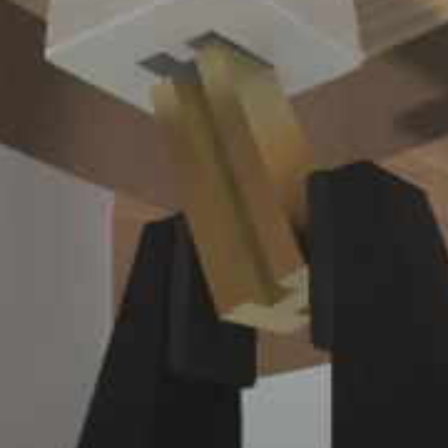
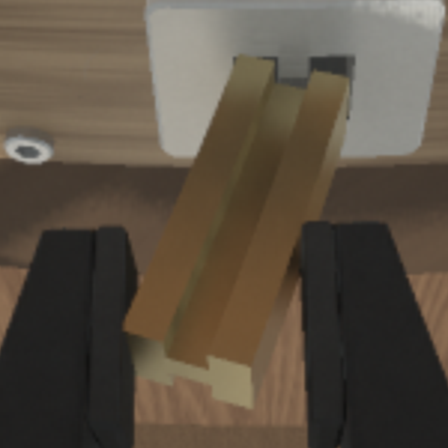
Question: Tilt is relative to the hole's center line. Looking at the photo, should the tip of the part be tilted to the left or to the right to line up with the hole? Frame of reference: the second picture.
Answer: To the left.
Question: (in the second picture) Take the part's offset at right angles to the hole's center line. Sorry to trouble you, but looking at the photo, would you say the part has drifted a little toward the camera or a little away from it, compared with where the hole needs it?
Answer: toward
